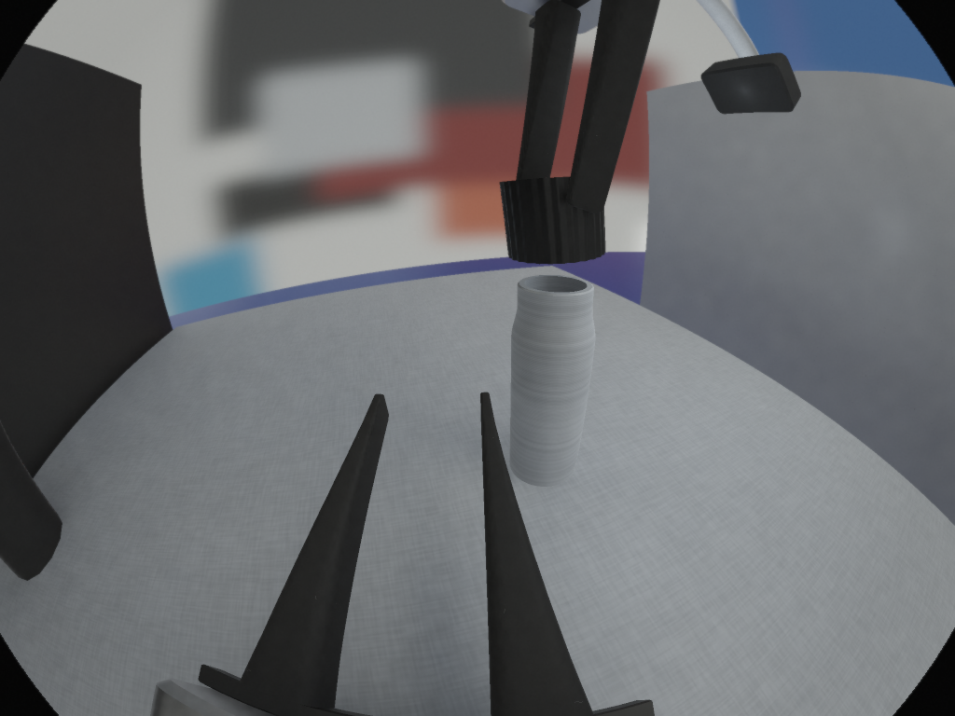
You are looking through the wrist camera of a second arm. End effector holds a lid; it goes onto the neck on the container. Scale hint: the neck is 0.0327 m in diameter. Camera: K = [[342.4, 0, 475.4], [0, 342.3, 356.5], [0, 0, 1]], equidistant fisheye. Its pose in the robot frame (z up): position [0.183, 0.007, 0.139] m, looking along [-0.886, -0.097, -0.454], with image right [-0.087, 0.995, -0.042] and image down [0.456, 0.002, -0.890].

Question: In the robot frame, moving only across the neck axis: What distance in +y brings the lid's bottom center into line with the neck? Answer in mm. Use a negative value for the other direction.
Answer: 0.1
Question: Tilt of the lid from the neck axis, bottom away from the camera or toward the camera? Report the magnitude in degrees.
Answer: 3° away
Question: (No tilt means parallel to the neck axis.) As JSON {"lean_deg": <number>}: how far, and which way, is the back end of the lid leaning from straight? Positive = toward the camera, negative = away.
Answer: {"lean_deg": 3}
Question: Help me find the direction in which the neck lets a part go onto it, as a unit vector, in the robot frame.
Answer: [0.00, 0.00, -1.00]
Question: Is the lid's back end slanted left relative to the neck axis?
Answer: yes
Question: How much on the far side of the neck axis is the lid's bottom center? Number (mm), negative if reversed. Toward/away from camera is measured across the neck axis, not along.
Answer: -1.0
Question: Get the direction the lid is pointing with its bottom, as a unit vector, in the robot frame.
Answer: [-0.04, 0.09, -1.00]
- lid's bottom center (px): (556, 252)
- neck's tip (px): (555, 283)
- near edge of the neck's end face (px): (555, 293)
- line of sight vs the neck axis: 75°
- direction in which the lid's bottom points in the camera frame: [0.13, 0.87, 0.48]
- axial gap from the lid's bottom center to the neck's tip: 13.7 mm
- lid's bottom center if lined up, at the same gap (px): (556, 251)
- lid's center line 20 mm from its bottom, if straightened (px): (557, 203)
